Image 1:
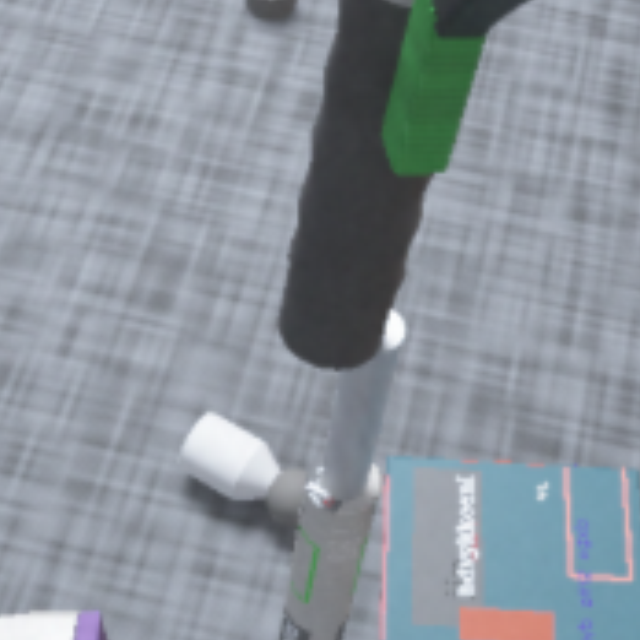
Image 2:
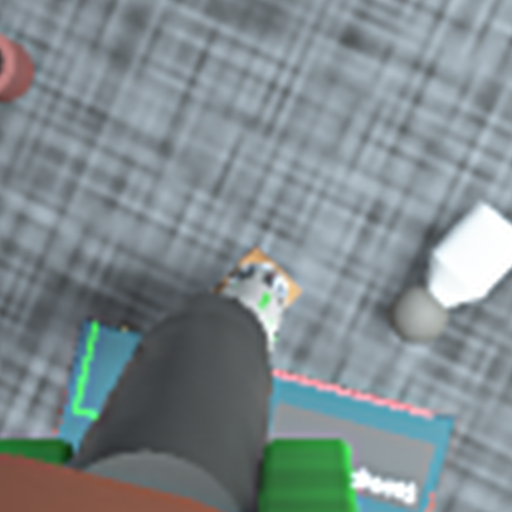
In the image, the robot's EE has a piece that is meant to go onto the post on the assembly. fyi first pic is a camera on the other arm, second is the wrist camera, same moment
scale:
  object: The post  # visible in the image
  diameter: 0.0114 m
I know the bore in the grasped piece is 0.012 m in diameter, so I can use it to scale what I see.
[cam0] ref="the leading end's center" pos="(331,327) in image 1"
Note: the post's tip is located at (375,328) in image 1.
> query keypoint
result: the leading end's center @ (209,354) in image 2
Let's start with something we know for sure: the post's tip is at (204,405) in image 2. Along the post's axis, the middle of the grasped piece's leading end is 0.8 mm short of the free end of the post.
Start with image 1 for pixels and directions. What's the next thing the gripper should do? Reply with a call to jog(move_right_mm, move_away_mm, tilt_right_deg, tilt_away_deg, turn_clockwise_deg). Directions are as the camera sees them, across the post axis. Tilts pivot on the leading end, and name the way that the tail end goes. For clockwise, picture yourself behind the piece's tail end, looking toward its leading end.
jog(8.9, 2.4, -2, -2, 0)
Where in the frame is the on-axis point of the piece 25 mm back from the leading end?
(350,246)
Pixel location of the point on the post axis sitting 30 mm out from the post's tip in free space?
(395,234)
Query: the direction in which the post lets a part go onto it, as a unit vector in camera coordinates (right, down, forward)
[-0.11, 0.65, 0.75]
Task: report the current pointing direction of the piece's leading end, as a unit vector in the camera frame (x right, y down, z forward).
[-0.16, 0.67, 0.72]
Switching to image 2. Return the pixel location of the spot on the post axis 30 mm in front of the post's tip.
(186,445)
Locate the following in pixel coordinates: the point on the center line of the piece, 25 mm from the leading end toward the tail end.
(197,389)
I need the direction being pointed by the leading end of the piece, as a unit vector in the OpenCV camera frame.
[0.00, -0.24, 0.97]
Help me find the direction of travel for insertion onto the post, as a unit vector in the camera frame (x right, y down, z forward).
[0.02, -0.19, 0.98]
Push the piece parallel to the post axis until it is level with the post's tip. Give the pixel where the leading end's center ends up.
(209,353)
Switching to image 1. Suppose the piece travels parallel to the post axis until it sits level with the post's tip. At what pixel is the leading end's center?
(330,329)
